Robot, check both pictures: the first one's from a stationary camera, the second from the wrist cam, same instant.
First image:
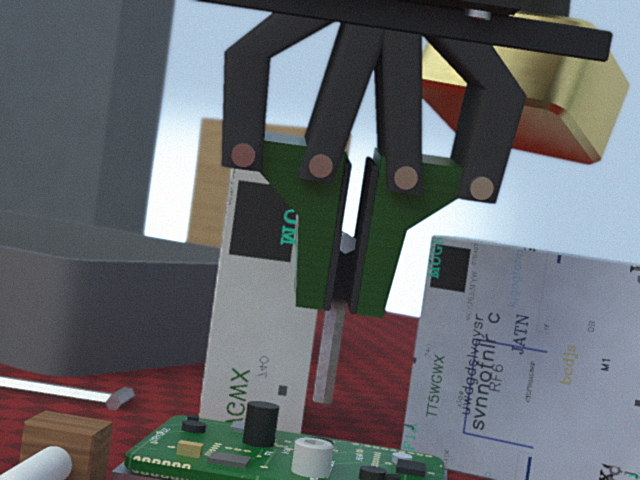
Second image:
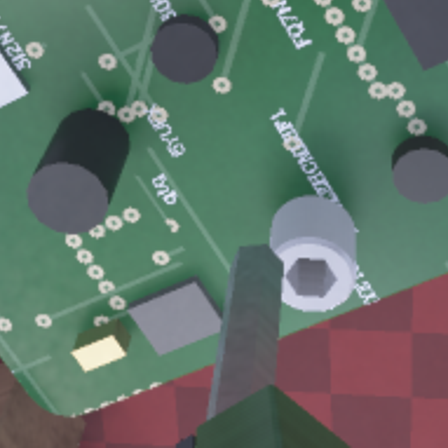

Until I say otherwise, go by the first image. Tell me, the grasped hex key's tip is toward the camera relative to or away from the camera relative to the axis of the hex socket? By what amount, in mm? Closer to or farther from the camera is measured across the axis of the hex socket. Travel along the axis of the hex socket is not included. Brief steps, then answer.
The first image: tip at [322, 402], hex socket at [314, 442]
The second image: tip at [257, 263], hex socket at [310, 277]
Let g be the gap along the axis, d the offset away from the first image's camera, and s the offset to the right in the first image
s ≈ 0.4 mm
In the first image it looks 8.3 mm out along the axis: 0.98 g + 0.22 d = 8.3
In the second image it looks -0.7 mm out along the axis: 0.64 g - 0.62 d - 0.45 s = -0.7
Solving: g = 6.7 mm, d = 7.8 mm
So: 7.8 mm away
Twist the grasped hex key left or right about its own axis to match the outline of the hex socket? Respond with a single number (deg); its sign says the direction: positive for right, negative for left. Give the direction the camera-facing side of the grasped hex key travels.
-10
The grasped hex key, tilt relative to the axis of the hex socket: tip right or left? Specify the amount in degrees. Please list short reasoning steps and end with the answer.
Tip at [322, 402]
30 mm back along its center line: [342, 261]
If it were straight, that would be at [341, 261]
The difference has a component of 1.1 px right
At about 4.79 px/mm, that's 1.1 / 4.79 = 0.2 mm
Its rear end leans asin(0.2 / 30) = 0° that way
So: 0 degrees
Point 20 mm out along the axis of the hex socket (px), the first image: [328, 344]
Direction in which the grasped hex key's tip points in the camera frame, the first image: [-0.14, 0.99, 0.04]
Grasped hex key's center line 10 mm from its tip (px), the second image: [245, 360]
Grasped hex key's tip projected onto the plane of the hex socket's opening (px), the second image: [264, 209]
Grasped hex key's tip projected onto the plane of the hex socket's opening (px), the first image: [317, 434]
